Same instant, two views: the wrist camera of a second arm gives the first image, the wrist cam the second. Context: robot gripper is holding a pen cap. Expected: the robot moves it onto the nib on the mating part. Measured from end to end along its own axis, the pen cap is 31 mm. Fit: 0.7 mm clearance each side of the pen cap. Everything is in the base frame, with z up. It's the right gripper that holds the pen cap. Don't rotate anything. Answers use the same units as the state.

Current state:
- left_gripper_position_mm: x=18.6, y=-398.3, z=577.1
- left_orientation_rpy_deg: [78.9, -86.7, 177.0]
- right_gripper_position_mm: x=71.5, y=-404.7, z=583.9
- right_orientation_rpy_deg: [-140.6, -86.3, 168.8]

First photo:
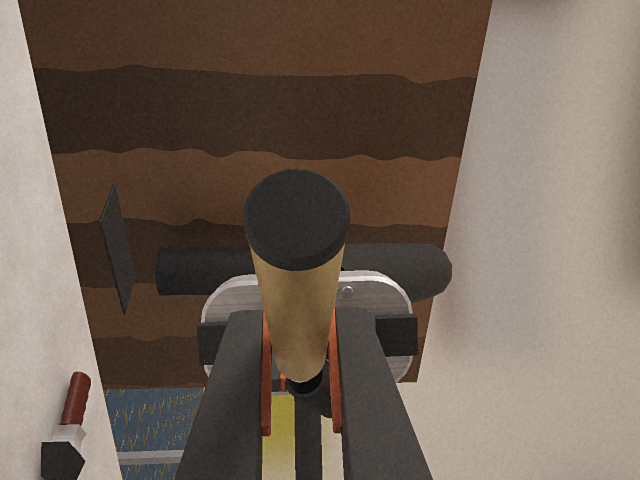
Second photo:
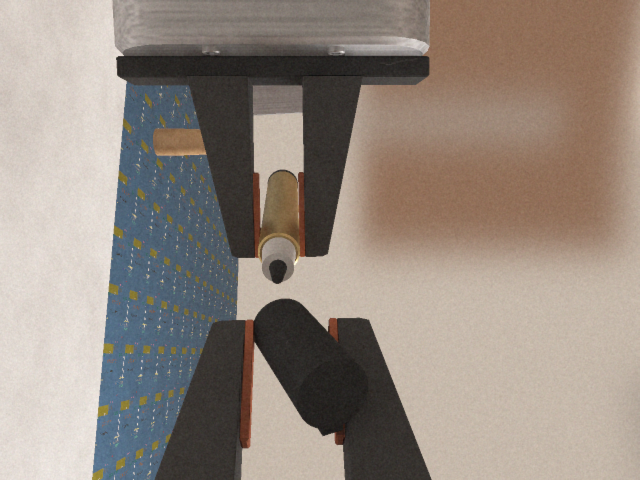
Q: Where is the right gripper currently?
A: x=71.5, y=-404.7, z=583.9
